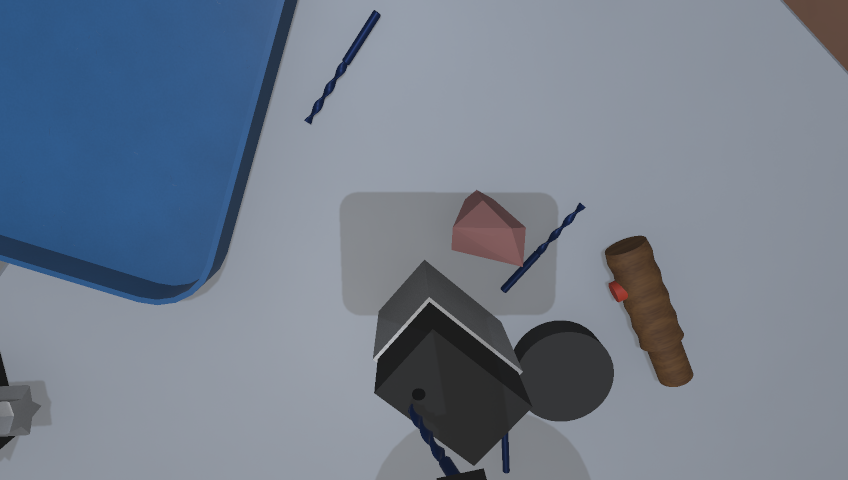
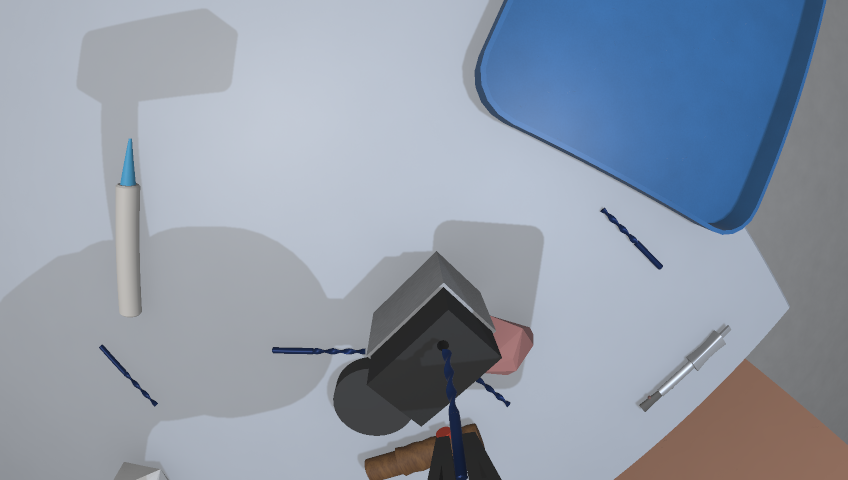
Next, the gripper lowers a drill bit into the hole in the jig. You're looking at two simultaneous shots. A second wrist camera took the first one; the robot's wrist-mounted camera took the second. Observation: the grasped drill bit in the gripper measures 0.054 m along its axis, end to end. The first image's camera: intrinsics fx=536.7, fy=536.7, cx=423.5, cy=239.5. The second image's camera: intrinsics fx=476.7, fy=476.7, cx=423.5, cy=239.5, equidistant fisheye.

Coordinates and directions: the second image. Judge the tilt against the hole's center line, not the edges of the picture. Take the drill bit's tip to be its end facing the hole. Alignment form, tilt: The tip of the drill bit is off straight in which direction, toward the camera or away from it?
The tip is off straight by 18° toward the camera.

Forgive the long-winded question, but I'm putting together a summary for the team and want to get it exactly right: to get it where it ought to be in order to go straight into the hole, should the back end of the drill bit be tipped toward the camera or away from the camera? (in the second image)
Toward

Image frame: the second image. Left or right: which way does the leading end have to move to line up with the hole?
Left

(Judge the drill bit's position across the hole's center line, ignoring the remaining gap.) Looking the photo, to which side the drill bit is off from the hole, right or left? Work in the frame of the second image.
Right

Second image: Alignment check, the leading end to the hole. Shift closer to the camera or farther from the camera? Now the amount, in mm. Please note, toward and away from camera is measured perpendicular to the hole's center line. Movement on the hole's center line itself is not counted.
Farther, 3 mm

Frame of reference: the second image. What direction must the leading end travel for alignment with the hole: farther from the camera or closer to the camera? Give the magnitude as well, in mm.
Farther, 3 mm
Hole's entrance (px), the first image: (418, 394)
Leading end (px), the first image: (410, 408)
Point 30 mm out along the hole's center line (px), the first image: (421, 449)
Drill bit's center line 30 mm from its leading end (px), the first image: (445, 462)
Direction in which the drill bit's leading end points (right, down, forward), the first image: [-0.34, -0.20, 0.92]
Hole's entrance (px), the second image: (442, 345)
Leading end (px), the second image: (446, 350)
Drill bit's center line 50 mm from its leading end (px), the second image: (460, 469)
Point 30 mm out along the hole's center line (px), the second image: (449, 386)
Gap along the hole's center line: 9 mm
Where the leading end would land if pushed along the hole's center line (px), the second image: (444, 339)
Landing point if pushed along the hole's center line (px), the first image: (410, 393)

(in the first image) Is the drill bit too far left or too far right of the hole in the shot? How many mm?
Left, 3 mm

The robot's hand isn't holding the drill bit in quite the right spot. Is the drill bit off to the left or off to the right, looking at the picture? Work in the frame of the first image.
It's off to the left.
